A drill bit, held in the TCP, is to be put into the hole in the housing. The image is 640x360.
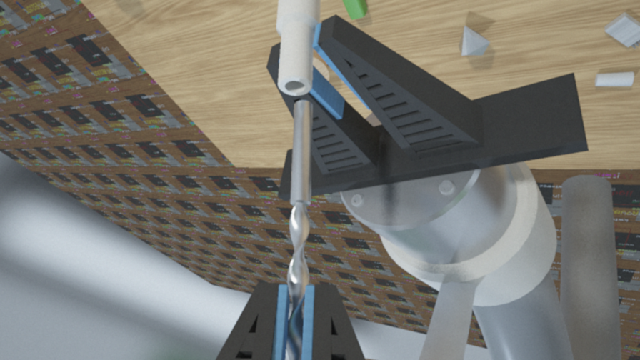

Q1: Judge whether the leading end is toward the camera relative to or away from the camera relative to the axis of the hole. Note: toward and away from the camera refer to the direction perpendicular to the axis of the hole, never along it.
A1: away
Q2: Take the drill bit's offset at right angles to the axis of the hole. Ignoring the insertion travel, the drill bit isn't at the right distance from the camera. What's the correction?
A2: Bring it closer to the camera.
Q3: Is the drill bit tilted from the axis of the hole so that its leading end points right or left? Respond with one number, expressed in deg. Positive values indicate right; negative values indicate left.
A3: -1
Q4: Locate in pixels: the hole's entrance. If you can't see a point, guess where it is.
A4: (295, 86)
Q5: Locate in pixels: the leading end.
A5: (303, 103)
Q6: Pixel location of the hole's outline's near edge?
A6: (295, 80)
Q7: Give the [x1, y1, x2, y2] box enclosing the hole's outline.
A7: [284, 80, 305, 92]
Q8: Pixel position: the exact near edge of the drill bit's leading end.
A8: (303, 99)
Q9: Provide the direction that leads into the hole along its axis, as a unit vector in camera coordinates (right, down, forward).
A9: [0.03, -0.94, 0.35]
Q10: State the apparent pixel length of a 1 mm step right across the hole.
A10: 4.1
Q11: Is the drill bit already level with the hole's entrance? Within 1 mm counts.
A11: yes
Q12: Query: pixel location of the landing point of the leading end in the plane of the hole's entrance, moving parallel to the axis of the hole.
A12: (303, 102)
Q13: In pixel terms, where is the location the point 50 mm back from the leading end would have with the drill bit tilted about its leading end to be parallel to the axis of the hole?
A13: (294, 304)
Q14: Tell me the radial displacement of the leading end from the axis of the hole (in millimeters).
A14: 7 mm
